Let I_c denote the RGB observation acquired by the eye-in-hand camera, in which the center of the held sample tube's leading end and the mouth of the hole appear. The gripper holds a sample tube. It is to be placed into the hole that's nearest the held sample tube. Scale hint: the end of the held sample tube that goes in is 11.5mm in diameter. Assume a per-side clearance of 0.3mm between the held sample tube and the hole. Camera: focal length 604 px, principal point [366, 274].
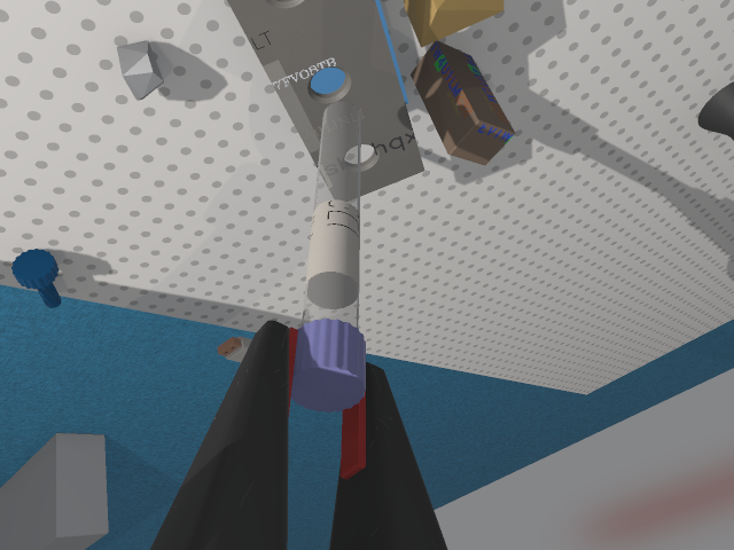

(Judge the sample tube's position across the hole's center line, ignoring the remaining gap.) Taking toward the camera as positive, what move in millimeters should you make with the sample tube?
-4.0 mm
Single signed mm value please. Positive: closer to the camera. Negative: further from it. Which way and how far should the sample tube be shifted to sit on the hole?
-4.0
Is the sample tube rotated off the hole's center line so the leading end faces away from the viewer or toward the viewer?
Away
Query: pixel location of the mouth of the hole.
[329, 85]
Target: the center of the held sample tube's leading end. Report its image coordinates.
[342, 116]
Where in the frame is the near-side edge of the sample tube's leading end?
[337, 101]
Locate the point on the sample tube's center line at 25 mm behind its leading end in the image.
[339, 163]
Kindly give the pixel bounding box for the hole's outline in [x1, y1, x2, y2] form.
[311, 69, 347, 100]
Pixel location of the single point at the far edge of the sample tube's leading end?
[346, 131]
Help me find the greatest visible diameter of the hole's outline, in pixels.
37
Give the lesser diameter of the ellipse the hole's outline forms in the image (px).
29
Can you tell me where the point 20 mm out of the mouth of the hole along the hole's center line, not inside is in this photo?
[344, 127]
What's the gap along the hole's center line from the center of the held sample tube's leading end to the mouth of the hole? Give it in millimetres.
19.5 mm
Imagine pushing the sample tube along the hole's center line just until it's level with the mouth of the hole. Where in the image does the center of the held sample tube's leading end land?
[327, 75]
